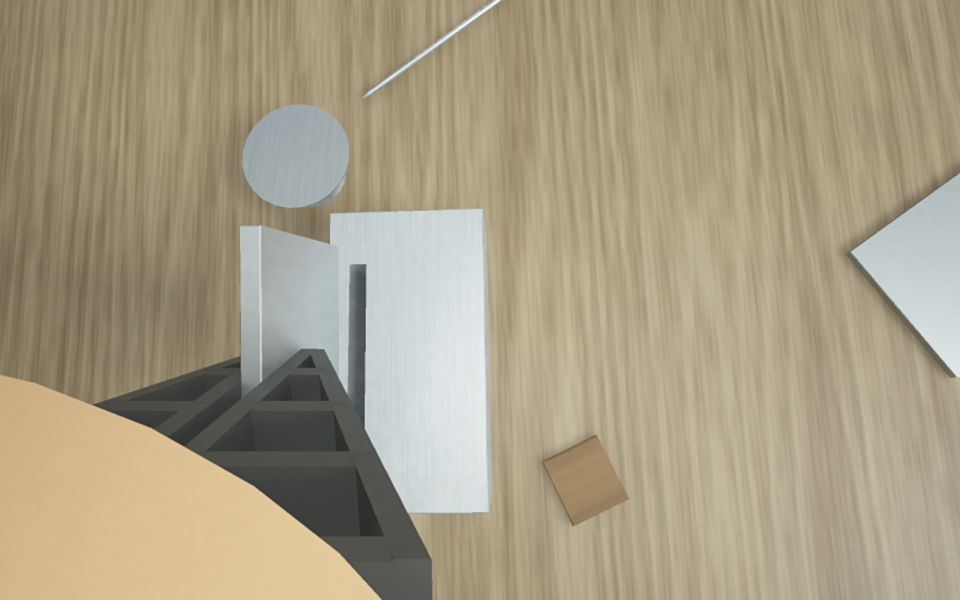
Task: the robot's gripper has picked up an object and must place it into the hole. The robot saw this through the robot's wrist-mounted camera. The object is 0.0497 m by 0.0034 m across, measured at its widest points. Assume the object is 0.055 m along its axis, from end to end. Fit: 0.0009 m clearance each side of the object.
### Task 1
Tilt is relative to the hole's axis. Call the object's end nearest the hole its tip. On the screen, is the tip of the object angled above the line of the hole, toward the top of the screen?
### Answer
Yes
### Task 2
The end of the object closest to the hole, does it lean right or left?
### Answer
It leans left.
